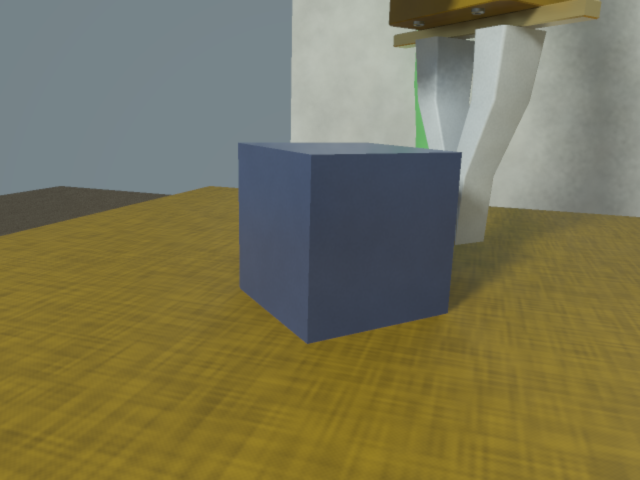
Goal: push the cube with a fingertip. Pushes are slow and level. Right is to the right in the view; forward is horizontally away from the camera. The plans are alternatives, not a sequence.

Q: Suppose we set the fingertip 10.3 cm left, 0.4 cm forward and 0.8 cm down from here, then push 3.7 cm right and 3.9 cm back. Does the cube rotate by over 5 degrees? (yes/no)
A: no

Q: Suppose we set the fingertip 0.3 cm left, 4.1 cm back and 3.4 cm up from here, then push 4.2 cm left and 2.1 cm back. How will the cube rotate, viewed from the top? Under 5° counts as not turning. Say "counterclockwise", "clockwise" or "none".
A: clockwise

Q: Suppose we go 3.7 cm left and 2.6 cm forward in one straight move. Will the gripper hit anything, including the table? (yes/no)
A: no

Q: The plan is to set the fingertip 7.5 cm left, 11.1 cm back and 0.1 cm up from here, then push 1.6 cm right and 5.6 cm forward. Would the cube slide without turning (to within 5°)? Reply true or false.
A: true

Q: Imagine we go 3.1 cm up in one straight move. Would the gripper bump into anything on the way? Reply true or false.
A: false

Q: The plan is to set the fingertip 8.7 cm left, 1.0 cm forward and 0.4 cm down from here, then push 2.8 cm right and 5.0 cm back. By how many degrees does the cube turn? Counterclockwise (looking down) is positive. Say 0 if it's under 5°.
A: 0

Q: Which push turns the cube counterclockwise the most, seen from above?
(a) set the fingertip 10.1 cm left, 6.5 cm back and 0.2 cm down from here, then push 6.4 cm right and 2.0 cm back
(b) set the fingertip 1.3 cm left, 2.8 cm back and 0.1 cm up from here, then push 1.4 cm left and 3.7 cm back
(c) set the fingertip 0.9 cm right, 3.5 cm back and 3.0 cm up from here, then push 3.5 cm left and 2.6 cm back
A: (a)

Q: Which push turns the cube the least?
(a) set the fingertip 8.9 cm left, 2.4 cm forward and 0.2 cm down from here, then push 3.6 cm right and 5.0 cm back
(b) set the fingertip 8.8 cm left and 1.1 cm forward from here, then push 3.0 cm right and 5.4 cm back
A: (b)

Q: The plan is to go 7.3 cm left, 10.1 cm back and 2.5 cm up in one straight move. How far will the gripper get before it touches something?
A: About 3.7 cm

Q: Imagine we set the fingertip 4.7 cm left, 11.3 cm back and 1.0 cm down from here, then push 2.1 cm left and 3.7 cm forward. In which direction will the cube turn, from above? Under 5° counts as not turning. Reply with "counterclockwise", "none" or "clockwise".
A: clockwise
